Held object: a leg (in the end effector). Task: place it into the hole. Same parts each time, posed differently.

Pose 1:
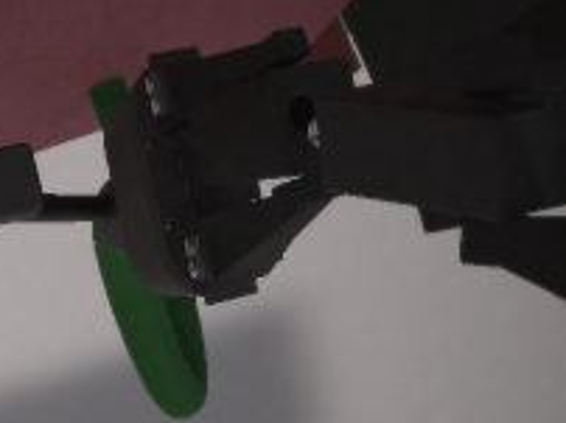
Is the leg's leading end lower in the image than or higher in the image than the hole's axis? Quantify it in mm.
5.6 mm lower
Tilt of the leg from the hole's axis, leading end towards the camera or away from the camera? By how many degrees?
2 degrees away
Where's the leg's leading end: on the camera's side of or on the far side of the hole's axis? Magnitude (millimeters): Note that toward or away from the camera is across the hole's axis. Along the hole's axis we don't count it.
1.4 mm to the camera's side
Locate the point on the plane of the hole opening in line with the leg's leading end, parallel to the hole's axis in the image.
(306,134)

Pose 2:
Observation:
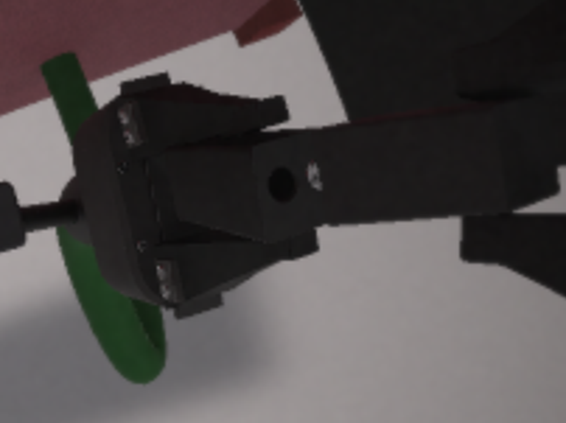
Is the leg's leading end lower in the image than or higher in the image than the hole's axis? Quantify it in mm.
3.3 mm higher
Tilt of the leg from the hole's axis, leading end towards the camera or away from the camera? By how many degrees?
6 degrees away
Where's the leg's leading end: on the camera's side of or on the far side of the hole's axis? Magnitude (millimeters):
3.3 mm to the camera's side
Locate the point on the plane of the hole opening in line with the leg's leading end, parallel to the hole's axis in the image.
(274,170)

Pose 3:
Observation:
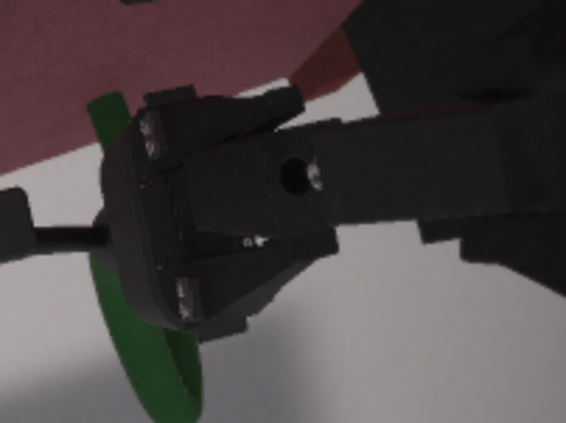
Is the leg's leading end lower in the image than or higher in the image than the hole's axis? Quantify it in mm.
0.3 mm lower
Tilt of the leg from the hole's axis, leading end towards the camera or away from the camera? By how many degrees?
0 degrees
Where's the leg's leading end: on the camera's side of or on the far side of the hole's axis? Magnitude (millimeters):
1.8 mm to the far side
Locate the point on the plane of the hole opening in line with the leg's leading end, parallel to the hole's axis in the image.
(302,175)

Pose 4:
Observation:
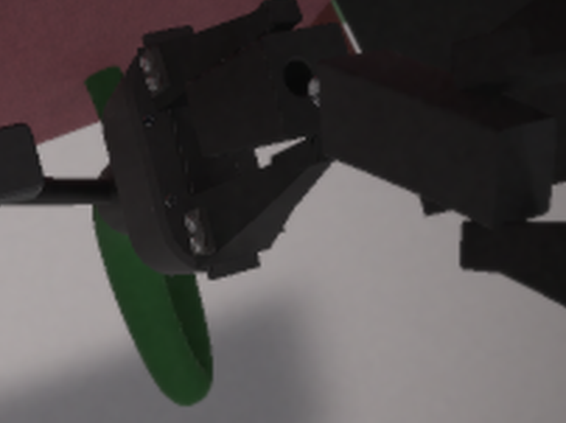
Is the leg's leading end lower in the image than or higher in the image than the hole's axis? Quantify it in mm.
4.8 mm lower
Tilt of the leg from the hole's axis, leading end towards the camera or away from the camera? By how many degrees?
7 degrees away
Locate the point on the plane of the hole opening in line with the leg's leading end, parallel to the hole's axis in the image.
(302,95)

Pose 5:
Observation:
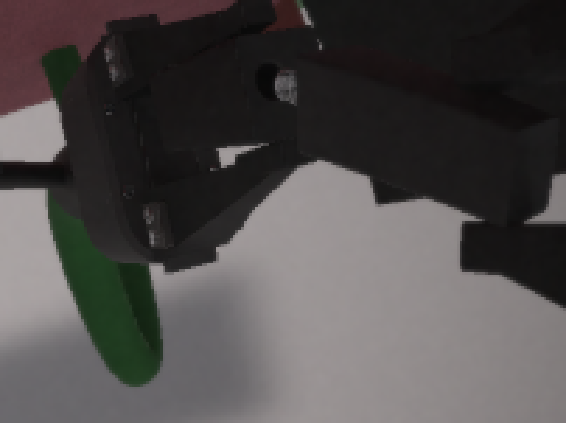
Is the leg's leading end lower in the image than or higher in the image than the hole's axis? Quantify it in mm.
1.9 mm lower
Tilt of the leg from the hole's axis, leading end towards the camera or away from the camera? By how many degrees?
2 degrees towards
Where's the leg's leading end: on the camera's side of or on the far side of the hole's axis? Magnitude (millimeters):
3.3 mm to the camera's side
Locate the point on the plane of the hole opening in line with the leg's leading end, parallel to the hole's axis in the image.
(264,89)

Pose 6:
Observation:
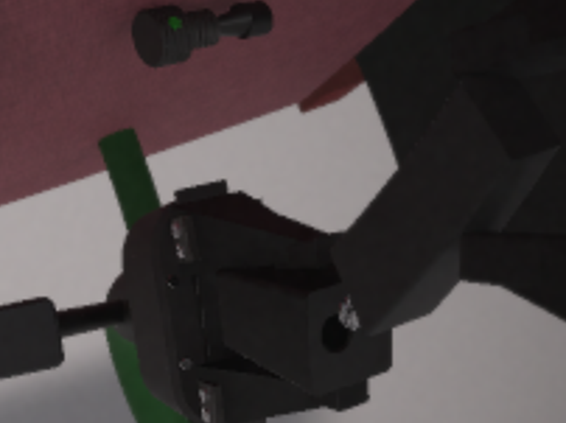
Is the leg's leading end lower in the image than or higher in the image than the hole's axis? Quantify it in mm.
5.2 mm higher
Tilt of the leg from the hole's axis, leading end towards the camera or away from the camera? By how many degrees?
16 degrees away
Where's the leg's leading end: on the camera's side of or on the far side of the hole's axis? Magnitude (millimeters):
4.7 mm to the camera's side
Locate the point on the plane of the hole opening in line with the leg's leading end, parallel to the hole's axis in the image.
(330,308)

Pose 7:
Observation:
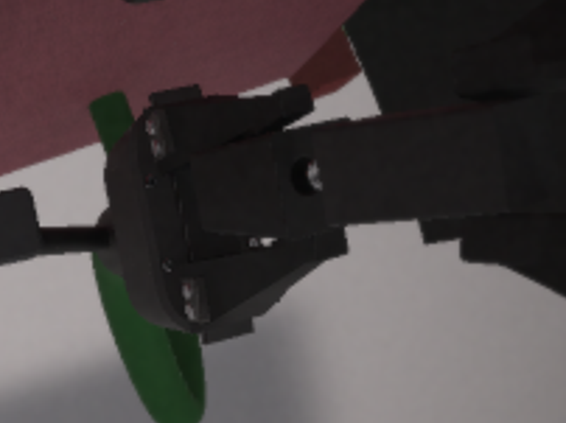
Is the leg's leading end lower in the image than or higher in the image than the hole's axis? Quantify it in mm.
0.0 mm
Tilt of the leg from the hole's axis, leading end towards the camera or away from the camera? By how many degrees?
0 degrees
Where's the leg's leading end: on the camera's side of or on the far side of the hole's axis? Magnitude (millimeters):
0.0 mm
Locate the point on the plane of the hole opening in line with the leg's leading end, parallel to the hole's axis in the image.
(306,175)

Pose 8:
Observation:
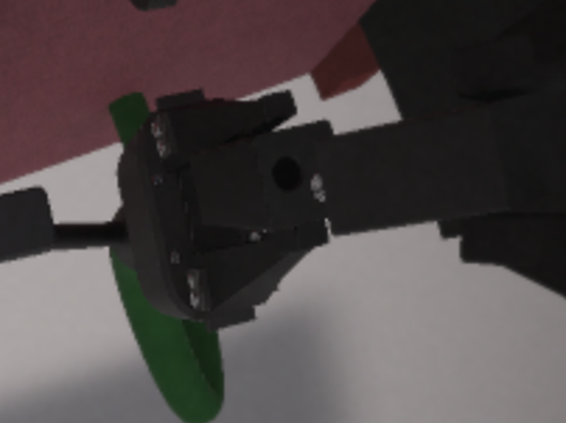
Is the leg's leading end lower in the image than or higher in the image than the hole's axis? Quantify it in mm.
4.4 mm lower
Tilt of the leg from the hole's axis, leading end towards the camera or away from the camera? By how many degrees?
1 degree towards
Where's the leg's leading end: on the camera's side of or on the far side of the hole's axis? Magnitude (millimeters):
2.5 mm to the camera's side
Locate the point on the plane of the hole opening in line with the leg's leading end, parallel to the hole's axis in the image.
(282,188)
